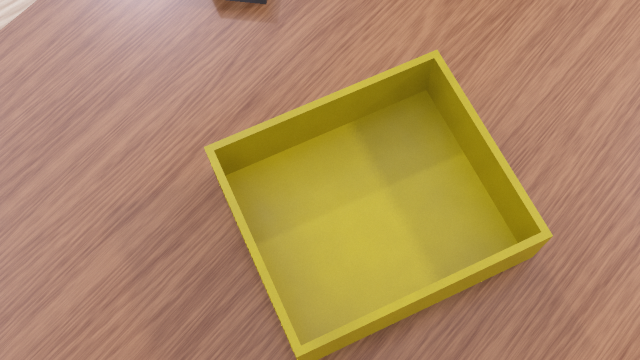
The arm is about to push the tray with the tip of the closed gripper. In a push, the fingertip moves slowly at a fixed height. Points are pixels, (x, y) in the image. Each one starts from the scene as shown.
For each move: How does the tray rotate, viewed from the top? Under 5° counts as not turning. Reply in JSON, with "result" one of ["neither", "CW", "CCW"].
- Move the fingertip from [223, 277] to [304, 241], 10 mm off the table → {"result": "neither"}
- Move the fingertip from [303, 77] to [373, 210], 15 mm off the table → {"result": "neither"}
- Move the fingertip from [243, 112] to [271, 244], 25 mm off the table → {"result": "CCW"}
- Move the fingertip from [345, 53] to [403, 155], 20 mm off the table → {"result": "CW"}
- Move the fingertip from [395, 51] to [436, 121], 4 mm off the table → {"result": "CW"}
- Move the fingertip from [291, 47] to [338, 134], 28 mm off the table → {"result": "neither"}
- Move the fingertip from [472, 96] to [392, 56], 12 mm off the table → {"result": "CCW"}
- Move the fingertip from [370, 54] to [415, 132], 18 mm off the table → {"result": "CW"}
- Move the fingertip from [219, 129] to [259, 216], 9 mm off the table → {"result": "CCW"}
